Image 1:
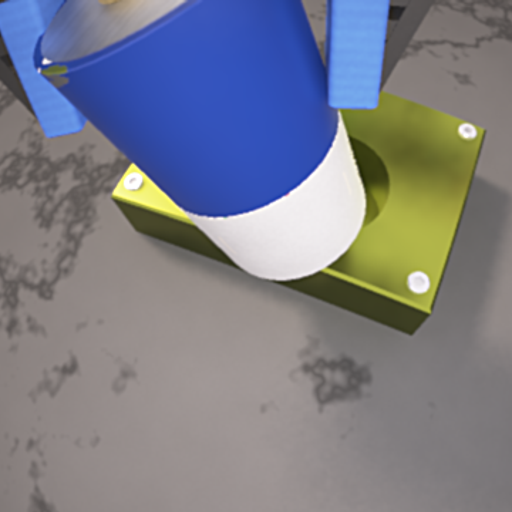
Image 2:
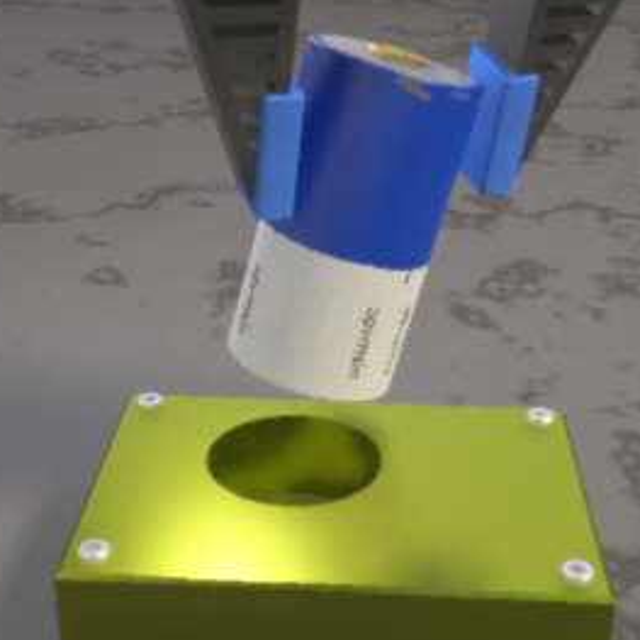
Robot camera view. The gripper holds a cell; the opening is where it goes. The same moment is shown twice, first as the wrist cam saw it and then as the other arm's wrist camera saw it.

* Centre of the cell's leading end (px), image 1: (290, 211)
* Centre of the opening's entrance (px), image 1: (325, 180)
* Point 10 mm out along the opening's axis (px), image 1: (326, 157)
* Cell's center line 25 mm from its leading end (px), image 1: (247, 141)
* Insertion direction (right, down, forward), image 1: [-0.04, 0.23, 0.97]
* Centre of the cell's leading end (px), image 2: (308, 363)
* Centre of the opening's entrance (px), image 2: (294, 457)
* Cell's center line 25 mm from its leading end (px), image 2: (343, 246)
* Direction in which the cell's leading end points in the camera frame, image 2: [-0.27, 0.90, 0.36]
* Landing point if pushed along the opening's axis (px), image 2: (307, 412)
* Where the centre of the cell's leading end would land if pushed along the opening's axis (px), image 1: (292, 234)
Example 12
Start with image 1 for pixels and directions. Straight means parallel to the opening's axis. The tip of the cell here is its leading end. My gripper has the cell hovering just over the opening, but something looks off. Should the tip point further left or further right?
Further left.
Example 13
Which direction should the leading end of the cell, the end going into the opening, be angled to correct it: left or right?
left
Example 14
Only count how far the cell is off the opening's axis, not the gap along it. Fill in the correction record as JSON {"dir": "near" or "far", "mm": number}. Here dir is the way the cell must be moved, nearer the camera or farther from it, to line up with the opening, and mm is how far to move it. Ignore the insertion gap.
{"dir": "far", "mm": 16}
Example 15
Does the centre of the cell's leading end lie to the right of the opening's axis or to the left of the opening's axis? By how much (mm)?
8 mm left
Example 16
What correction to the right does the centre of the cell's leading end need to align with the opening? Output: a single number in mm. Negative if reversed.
8
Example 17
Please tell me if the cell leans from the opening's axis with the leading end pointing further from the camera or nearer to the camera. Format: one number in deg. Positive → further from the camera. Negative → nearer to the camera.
-1.0
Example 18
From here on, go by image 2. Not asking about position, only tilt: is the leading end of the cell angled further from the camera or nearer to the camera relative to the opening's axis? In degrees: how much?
4.2 deg nearer
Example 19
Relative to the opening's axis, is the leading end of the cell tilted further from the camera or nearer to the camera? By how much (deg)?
4.2 deg nearer
